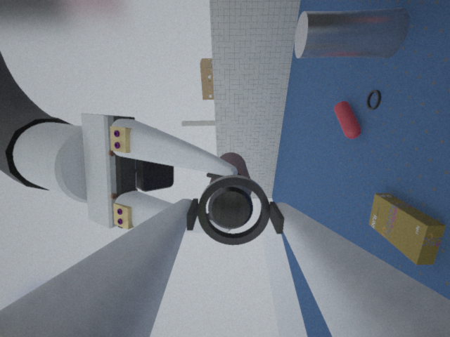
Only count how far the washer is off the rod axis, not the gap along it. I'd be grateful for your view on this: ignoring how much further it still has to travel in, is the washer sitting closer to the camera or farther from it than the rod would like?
closer
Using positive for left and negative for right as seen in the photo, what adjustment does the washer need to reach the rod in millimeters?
+1.5 mm
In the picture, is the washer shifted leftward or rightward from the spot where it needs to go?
It's shifted rightward.
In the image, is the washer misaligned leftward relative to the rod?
No
